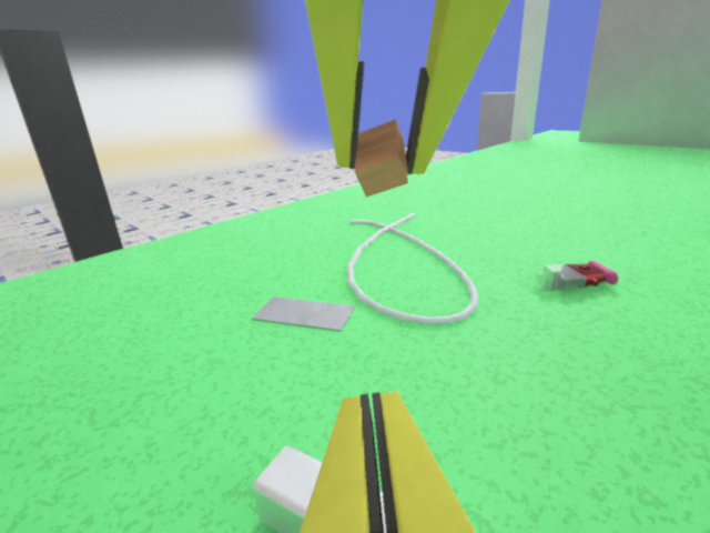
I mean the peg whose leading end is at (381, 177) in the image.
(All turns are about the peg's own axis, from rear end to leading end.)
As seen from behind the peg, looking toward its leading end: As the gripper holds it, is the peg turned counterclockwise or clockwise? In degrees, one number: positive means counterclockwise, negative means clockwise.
-27
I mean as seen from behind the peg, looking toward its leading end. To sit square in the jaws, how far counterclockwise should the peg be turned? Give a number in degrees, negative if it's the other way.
27
